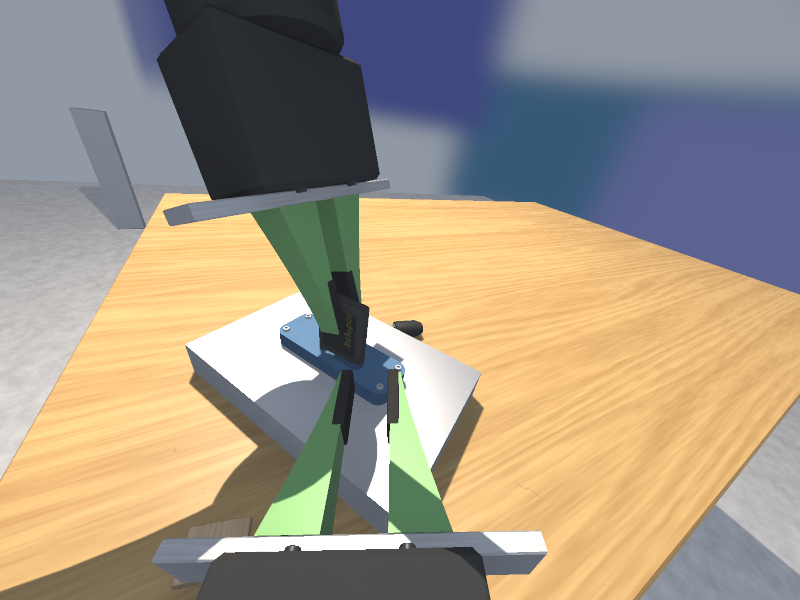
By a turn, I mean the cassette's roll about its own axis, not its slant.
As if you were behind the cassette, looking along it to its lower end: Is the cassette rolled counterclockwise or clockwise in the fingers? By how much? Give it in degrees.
Counterclockwise, 4 degrees
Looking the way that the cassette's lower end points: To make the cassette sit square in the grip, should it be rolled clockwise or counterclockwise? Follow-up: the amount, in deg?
Clockwise, 4 degrees
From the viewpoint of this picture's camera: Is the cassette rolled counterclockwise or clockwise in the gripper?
Counterclockwise
